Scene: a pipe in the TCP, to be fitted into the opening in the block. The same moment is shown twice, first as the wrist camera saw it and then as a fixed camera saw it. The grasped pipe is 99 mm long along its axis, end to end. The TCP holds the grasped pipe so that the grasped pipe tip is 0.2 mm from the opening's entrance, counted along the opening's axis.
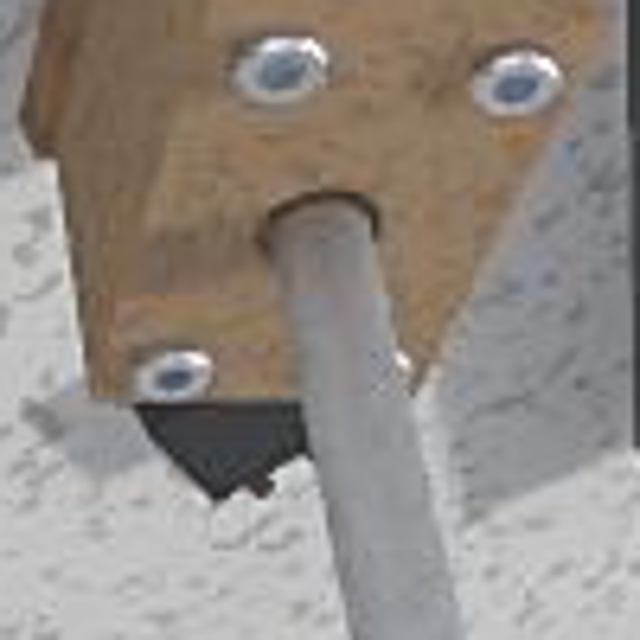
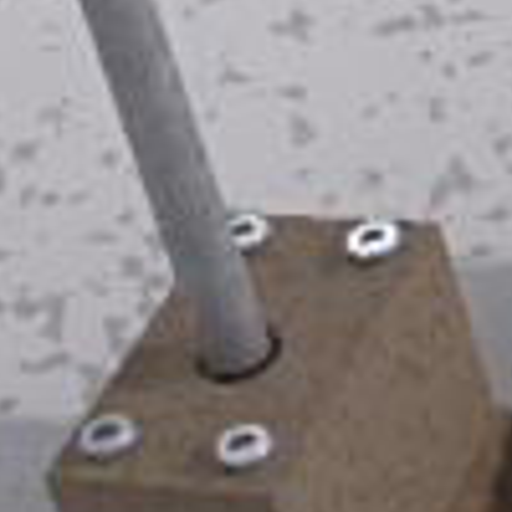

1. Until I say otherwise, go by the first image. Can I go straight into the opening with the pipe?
Yes. It's lined up and straight, so push it straight in.
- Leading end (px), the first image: [319, 234]
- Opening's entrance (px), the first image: [318, 233]
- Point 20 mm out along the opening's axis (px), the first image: [367, 452]
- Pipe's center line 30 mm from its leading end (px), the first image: [394, 575]
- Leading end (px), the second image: [238, 352]
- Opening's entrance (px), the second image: [238, 353]
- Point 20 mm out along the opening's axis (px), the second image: [187, 206]
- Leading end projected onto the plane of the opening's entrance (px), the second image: [238, 353]
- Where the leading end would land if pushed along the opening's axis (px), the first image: [319, 232]
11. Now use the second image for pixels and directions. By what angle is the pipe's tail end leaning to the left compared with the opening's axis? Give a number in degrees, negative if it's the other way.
0
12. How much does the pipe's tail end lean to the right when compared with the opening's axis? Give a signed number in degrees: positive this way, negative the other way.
0
